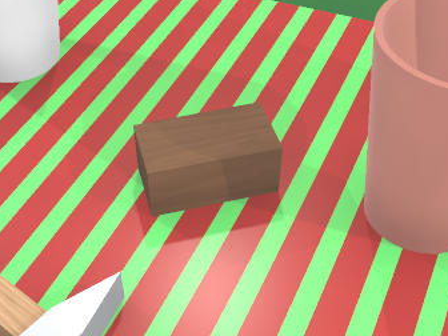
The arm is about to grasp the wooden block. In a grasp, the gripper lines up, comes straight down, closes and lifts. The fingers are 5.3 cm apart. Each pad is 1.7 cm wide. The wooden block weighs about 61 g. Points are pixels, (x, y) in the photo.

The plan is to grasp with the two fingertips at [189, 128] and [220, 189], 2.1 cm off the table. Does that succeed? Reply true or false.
true
